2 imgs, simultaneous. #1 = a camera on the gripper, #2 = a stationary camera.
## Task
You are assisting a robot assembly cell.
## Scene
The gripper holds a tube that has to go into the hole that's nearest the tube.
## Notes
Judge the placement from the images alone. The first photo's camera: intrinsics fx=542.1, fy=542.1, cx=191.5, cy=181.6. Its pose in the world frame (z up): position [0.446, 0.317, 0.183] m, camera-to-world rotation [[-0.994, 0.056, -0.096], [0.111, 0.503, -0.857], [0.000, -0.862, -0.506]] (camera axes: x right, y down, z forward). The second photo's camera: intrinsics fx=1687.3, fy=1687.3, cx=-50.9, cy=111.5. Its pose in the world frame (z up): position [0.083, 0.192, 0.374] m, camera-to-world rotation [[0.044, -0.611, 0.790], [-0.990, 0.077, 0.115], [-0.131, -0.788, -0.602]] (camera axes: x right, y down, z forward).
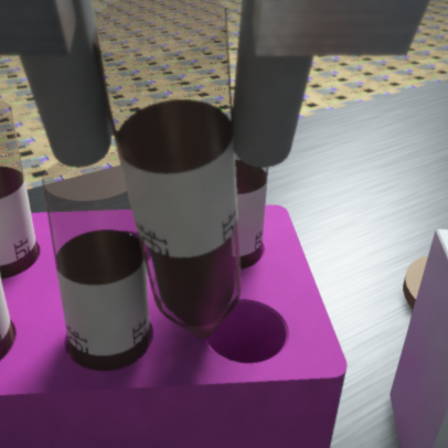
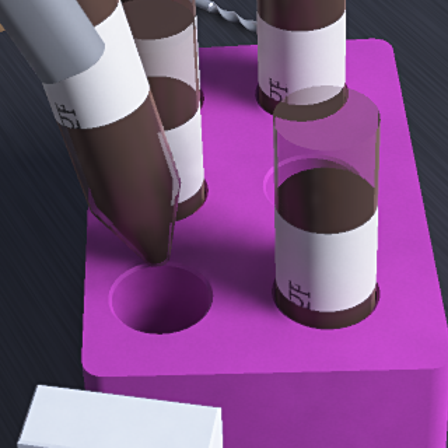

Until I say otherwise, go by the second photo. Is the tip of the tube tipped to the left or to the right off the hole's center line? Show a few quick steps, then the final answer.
Tip at [158, 259]
50 mm back along its center line: [105, 111]
If it were straight, that would be at [147, 117]
The difference has a component of 41.9 px to the left
At about 3.87 px/mm, that's 41.9 / 3.87 = 10.8 mm
Its top leans asin(10.8 / 50) = 12° that way, so its tip points to the right
=> right
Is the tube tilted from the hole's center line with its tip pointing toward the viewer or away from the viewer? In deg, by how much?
toward, 7°
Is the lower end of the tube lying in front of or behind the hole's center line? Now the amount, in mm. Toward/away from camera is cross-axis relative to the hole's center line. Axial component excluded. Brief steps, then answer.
The second photo: tip at [158, 259], hole at [160, 296]
The first photo: tip at [203, 330], hole at [245, 329]
Let g be the gap along the axis, d the offset away from the second photo's camera, and s the offset to the right in the second photo
s ≈ 0.2 mm
In the second photo it looks 10.2 mm out along the axis: 0.72 g + 0.7 d = 10.2
In the first photo it looks -13.3 mm across the axis (right is positive): -0.97 d - 0.24 s = -13.3
Solving: g = 0.9 mm, d = 13.7 mm
=> behind, 13.7 mm
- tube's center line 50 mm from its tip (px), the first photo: [187, 226]
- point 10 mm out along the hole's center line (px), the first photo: [246, 306]
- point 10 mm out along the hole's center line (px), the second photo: [158, 269]
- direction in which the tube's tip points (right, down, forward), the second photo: [0.34, 0.82, 0.47]
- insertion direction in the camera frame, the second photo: [0.13, 0.79, 0.60]
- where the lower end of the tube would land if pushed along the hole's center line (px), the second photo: [158, 262]
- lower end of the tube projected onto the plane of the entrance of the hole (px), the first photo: [203, 332]
